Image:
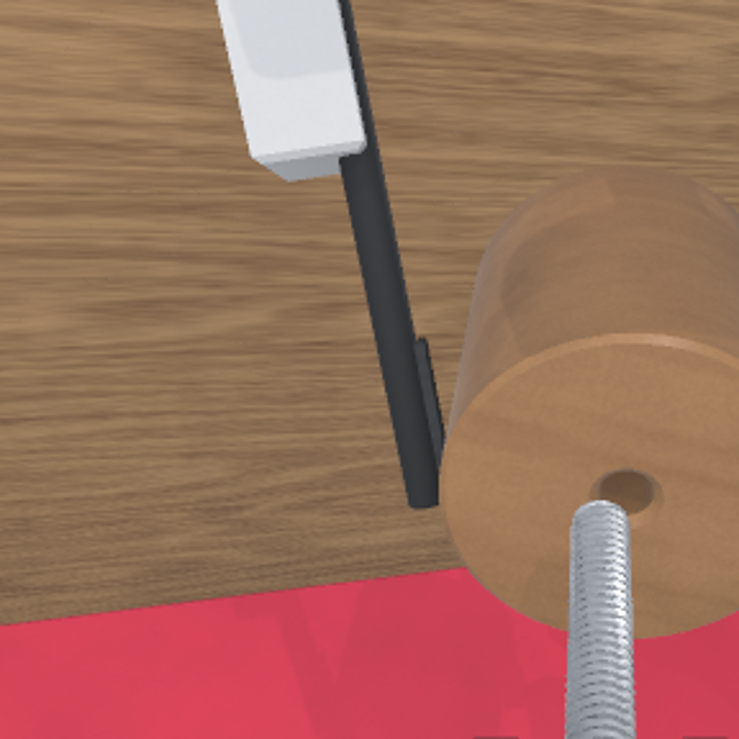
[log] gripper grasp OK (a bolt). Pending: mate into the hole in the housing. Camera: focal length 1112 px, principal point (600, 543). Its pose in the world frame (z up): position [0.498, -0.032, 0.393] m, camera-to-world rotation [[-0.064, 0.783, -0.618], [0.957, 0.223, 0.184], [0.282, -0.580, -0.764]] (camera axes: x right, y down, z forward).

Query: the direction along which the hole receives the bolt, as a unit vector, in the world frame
[-0.98, 0.00, -0.22]
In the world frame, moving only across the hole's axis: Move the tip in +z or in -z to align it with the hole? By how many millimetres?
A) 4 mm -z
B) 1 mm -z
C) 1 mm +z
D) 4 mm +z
A
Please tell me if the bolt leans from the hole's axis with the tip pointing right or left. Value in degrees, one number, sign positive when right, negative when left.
0
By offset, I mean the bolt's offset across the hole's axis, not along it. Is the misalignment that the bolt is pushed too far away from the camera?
No
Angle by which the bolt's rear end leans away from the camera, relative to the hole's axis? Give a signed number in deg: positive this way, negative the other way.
0
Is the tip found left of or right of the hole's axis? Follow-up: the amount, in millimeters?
left, 4 mm
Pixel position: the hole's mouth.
(626, 499)
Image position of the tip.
(600, 521)
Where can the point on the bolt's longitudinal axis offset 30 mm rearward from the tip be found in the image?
(600, 683)
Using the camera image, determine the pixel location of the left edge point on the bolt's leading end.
(572, 522)
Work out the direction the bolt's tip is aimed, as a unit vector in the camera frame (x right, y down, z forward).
[0.00, -0.64, 0.77]
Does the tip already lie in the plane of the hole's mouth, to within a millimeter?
no
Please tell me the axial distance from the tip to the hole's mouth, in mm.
12 mm
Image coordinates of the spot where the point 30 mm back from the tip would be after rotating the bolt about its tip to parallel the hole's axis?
(600, 683)
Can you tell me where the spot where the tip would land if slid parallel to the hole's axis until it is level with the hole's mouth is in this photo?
(600, 471)
